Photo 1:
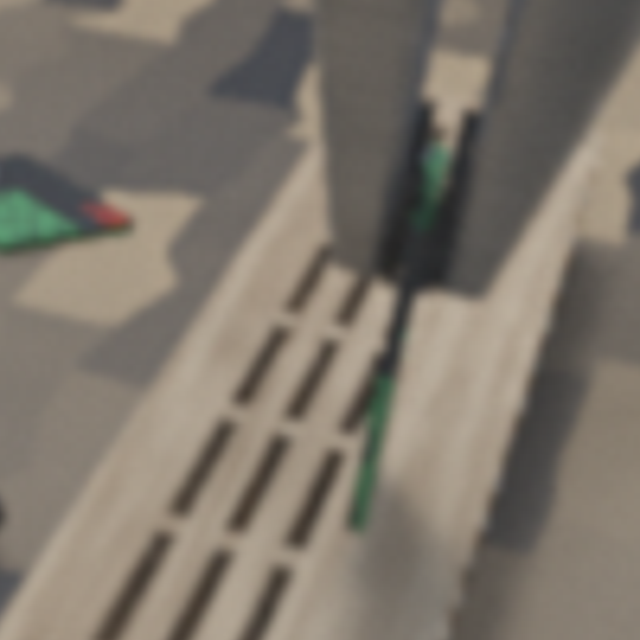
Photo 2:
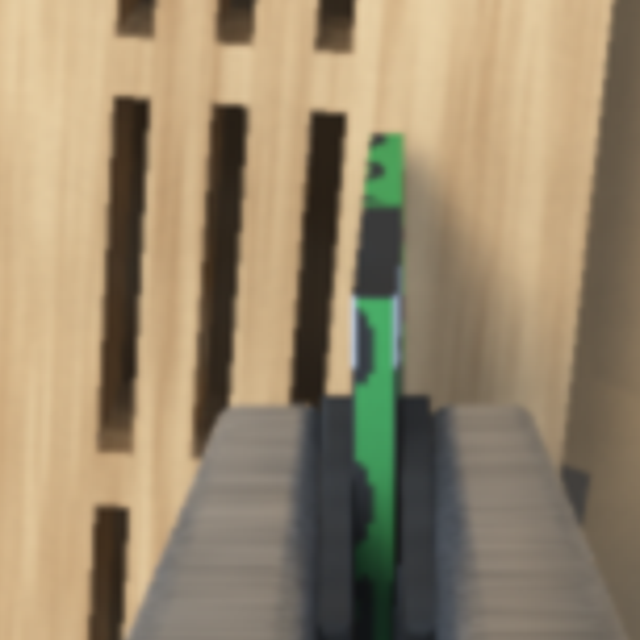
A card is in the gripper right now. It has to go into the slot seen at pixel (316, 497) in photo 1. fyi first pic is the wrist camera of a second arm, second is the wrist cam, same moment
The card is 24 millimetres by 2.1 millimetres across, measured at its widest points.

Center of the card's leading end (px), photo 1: (366, 479)
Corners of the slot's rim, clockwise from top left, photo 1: (328, 446), (349, 452), (304, 551), (281, 545)
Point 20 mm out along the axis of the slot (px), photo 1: (357, 322)
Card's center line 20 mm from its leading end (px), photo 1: (405, 301)
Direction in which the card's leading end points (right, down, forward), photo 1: [-0.15, 0.80, 0.59]
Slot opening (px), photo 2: (315, 293)
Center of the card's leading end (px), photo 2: (386, 316)
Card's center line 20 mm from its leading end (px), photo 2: (379, 438)
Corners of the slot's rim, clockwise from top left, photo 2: (309, 109), (347, 112), (320, 467), (284, 465)
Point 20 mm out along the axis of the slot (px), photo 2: (304, 407)
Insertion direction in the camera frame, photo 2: [0.00, -0.25, 0.97]
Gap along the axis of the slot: 3.5 mm
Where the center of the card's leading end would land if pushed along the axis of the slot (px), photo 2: (386, 298)
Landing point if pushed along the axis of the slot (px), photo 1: (359, 508)

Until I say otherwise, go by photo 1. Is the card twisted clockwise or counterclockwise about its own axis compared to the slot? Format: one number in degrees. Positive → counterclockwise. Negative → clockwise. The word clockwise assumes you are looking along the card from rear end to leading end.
4

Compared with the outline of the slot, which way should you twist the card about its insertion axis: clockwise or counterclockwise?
Twist it clockwise.

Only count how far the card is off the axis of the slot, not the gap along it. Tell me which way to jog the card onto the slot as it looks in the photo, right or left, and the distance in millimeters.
Left, 4.6 millimeters

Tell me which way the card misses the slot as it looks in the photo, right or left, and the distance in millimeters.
Right, 4.6 millimeters

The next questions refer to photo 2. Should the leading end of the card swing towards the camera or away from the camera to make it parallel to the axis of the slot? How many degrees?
0 deg
